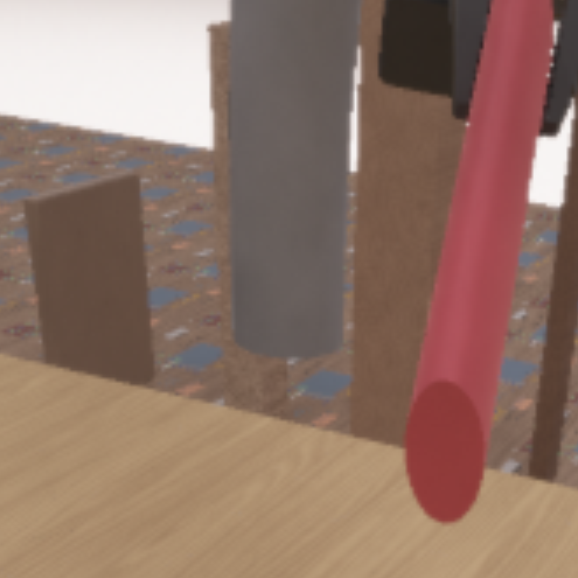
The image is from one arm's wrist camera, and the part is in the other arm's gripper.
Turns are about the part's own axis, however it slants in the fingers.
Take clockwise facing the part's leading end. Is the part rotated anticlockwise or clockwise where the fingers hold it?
anticlockwise

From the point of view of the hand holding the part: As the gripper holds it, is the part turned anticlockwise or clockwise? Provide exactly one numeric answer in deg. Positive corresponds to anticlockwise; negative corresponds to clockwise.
-6
